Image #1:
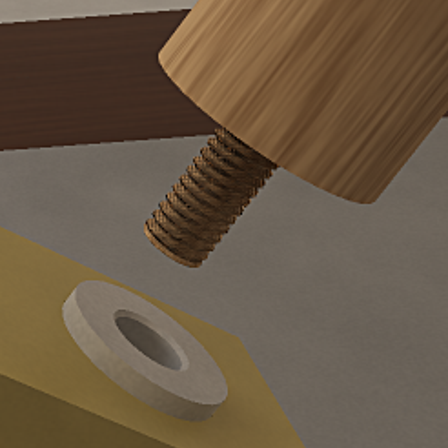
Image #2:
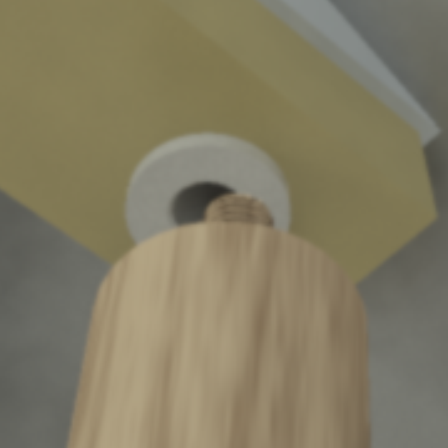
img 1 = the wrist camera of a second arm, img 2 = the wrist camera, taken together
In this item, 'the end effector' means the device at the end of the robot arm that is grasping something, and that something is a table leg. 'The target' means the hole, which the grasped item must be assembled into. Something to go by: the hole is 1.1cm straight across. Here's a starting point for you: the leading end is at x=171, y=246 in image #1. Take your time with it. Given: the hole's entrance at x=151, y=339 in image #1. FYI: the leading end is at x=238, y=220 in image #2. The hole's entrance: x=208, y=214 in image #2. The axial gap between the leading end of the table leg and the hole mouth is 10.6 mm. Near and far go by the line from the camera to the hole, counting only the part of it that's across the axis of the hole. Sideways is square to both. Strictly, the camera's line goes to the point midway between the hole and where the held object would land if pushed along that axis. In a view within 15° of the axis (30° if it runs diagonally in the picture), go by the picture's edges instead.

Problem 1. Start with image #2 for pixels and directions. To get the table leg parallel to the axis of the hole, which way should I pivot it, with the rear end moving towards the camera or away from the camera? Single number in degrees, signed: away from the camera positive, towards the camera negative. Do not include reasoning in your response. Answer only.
-1
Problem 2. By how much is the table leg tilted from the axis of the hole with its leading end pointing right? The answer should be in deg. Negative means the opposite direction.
2
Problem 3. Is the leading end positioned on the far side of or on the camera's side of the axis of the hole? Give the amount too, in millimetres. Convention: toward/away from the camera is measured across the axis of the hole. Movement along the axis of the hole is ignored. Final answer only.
7 mm to the camera's side
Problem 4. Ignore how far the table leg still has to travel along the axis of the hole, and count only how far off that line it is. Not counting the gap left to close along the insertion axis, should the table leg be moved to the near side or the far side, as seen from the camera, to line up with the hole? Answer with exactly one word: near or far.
far
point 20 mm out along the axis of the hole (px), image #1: x=239, y=228
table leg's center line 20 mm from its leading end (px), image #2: x=230, y=321
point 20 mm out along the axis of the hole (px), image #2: x=201, y=305
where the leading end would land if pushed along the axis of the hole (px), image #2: x=239, y=176
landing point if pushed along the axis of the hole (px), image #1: x=128, y=302
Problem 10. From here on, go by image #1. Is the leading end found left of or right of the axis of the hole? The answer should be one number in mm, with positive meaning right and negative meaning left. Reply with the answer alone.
-6
